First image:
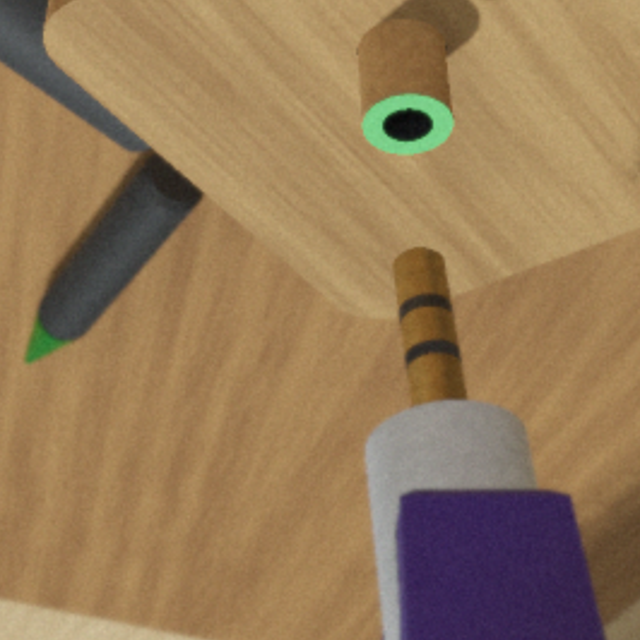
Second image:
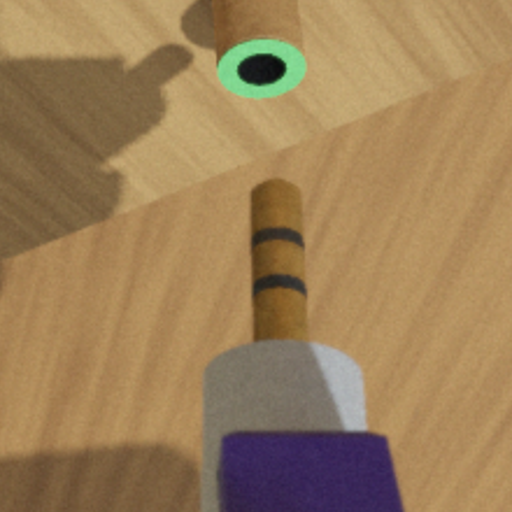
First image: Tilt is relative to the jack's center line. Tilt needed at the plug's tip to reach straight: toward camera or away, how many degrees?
Toward, 2°

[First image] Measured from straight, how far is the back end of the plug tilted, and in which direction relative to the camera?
2°, toward the camera

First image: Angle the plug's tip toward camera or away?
toward

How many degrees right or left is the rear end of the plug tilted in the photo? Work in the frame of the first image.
3° right.
